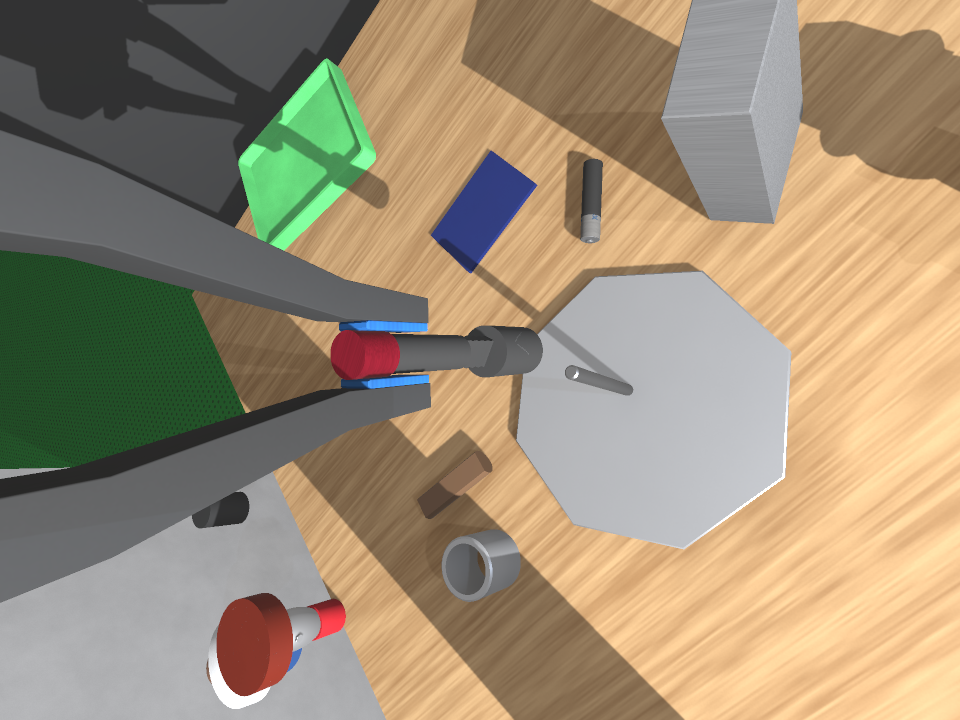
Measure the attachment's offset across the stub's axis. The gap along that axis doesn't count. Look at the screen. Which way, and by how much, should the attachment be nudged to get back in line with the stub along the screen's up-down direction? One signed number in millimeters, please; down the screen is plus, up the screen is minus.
+2 mm
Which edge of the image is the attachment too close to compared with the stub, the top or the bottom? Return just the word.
top
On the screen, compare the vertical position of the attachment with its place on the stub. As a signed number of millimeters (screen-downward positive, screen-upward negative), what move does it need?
+2 mm
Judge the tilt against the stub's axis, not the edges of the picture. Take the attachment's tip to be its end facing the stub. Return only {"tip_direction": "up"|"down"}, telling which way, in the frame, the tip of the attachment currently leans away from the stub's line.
{"tip_direction": "up"}
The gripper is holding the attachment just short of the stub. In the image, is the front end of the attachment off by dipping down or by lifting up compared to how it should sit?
up
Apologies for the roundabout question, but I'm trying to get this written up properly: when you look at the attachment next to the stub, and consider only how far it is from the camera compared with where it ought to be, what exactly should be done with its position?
Move it closer to the camera
